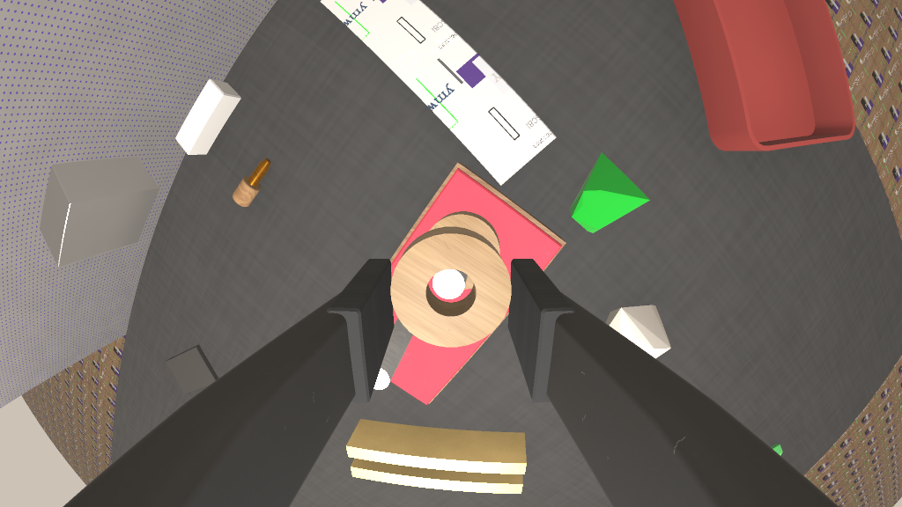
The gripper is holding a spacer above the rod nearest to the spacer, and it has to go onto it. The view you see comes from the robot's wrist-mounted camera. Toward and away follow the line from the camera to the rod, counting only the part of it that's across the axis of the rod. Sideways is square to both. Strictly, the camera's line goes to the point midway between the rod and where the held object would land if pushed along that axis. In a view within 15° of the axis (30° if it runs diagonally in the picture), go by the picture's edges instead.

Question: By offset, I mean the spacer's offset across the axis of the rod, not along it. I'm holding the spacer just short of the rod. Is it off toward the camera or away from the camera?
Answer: It's off toward the camera.

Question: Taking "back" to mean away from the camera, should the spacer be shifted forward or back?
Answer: back

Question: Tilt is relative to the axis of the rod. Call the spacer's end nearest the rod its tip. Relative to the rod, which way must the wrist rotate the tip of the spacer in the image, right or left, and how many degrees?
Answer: Right, 6 degrees
